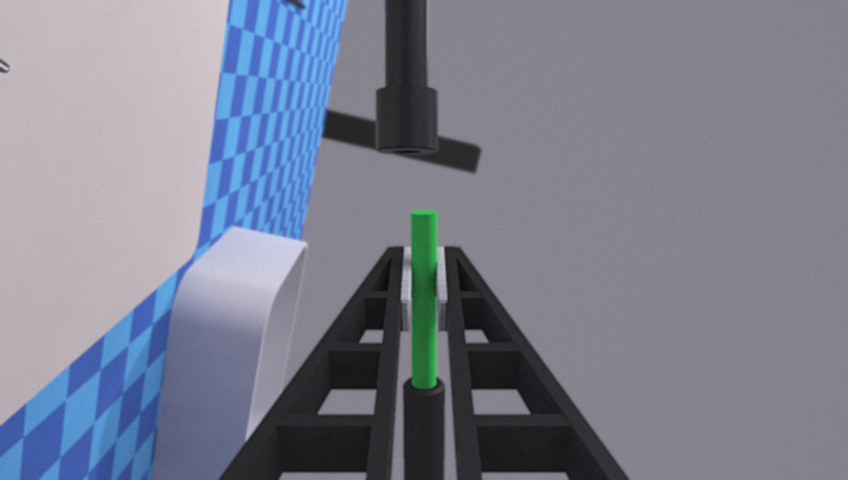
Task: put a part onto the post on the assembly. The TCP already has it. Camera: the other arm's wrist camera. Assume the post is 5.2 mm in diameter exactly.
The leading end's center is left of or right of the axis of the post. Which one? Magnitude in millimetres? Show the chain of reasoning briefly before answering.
Leading end at (406, 151), post at (424, 212)
Gap along the axis ≈ 12.0 mm
Pushed straight on, it lands at (407, 212)
Its miss has a component of 16.7 px left
Scale that way ≈ 5.0 px/mm
Offset = 16.7 / 5.0 = 3.3 mm
So: left, 3.3 mm
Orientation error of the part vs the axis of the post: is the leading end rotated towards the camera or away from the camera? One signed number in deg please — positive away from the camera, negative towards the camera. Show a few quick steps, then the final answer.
If it were straight, the part would be seen about 85° from end-on
It's seen about 96° from end-on
Its rear end leans 96 - 85 = 11° away from the camera, so its leading end points towards the camera
So: -11
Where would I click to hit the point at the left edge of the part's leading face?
(375, 151)
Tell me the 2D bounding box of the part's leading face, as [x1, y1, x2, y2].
[375, 148, 437, 155]
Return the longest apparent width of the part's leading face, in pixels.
62 px
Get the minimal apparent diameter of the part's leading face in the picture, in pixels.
7 px
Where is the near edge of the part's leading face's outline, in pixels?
(406, 148)
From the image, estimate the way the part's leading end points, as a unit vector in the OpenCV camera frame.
[0.00, 1.00, 0.04]
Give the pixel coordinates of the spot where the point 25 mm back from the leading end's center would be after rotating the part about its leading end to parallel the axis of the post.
(406, 16)
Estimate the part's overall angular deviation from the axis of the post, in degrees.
11 degrees
